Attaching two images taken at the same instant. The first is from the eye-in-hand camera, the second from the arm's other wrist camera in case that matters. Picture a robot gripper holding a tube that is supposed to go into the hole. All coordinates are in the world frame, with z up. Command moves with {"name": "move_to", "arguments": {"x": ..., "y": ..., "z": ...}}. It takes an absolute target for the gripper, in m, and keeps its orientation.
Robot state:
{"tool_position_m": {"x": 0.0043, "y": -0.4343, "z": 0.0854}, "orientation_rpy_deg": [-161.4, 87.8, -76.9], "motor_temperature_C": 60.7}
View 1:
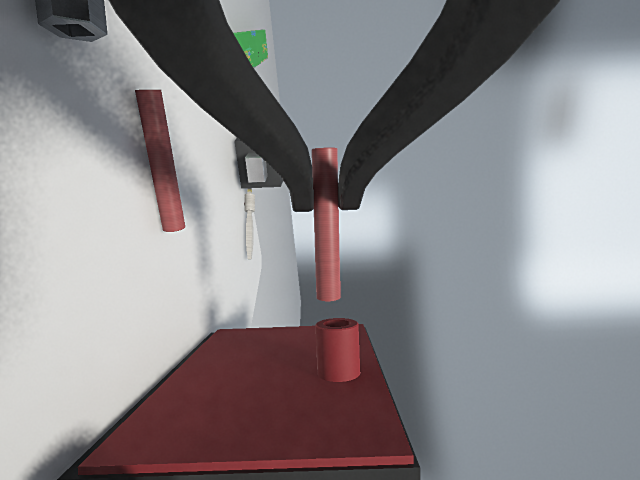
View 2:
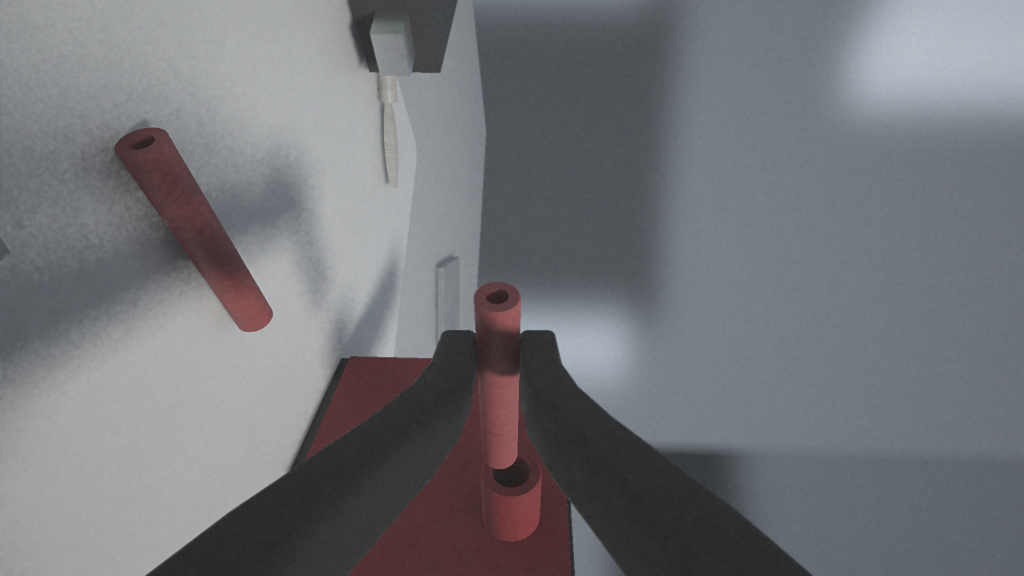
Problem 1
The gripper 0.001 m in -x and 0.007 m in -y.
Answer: {"name": "move_to", "arguments": {"x": 0.0033, "y": -0.4413, "z": 0.0854}}
